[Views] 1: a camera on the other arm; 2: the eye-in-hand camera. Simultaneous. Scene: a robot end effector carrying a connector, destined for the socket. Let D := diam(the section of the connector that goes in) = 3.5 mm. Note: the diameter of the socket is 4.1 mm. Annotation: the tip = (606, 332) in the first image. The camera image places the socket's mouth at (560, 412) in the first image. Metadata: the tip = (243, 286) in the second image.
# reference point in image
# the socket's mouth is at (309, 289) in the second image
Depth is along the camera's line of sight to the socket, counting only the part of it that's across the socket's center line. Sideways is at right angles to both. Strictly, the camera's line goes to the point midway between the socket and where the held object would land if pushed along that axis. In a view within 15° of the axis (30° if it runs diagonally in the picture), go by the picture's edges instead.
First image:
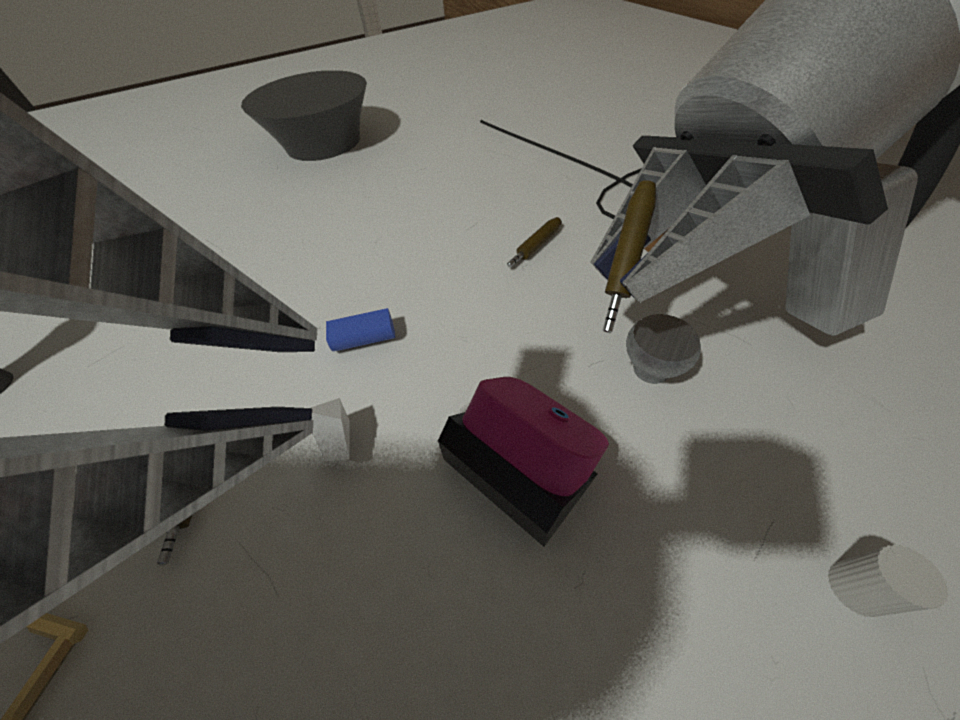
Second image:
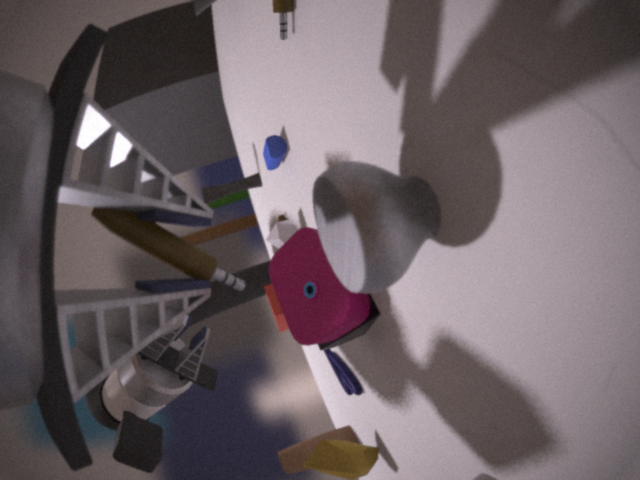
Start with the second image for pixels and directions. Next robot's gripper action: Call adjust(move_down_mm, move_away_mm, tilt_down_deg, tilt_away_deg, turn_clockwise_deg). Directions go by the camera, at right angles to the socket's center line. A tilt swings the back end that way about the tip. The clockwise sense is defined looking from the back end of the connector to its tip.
adjust(0.0, 0.8, 19, -1, 0)
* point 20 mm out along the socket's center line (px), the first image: (585, 367)
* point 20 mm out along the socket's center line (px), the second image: (274, 288)
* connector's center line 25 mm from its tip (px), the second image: (180, 254)
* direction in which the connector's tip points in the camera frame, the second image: [0.61, 0.46, 0.64]
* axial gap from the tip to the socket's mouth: 35 mm
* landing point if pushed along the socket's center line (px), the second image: (311, 289)
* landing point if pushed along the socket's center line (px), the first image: (561, 413)
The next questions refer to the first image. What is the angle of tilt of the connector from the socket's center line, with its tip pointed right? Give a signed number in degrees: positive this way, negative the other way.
+14
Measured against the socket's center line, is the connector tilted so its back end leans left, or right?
left
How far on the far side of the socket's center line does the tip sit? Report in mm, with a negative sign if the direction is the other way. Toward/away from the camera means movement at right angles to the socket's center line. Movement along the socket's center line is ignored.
+1
